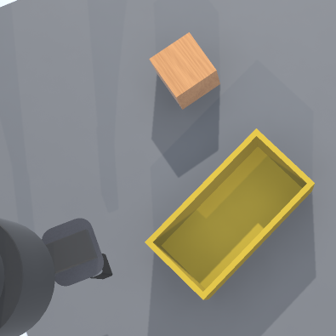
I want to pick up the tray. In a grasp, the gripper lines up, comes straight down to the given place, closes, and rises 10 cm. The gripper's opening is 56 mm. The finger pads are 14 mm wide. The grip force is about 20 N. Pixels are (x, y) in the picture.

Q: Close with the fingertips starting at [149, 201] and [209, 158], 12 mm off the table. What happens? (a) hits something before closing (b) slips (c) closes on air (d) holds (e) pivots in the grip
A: c
